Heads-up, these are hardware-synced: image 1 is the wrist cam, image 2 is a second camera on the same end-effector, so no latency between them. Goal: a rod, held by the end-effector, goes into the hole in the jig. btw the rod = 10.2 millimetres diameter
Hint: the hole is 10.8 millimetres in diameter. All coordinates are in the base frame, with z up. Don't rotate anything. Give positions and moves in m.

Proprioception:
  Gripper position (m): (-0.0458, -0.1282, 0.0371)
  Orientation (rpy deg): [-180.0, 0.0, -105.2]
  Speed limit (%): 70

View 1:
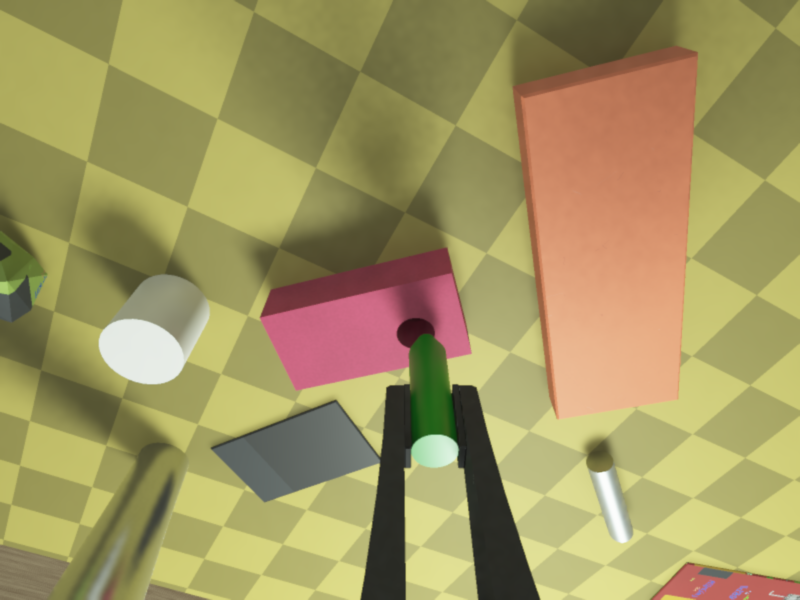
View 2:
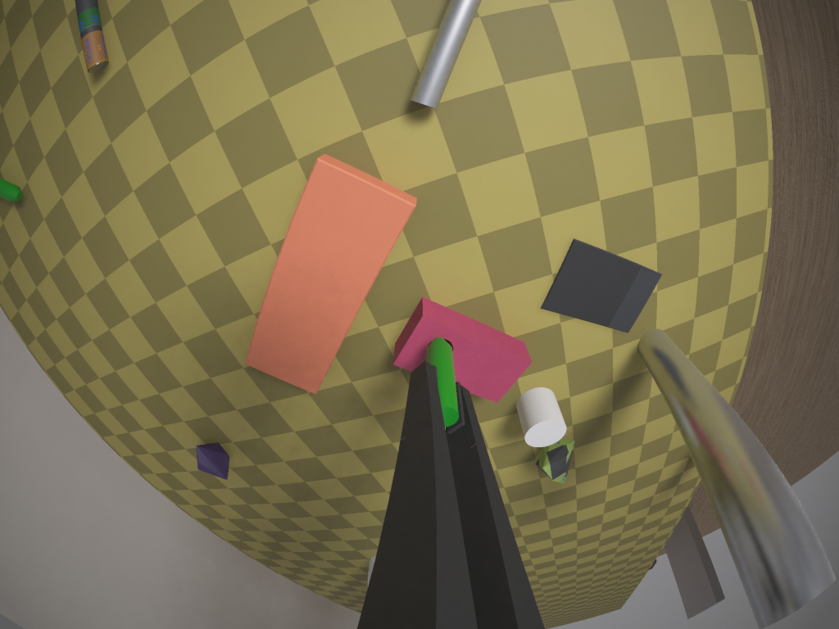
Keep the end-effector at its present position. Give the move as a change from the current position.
(0.0000, 0.0000, 0.0000)
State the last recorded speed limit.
70%
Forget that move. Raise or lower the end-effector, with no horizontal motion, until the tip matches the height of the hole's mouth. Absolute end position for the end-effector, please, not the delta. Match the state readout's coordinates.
(-0.0458, -0.1282, 0.0369)
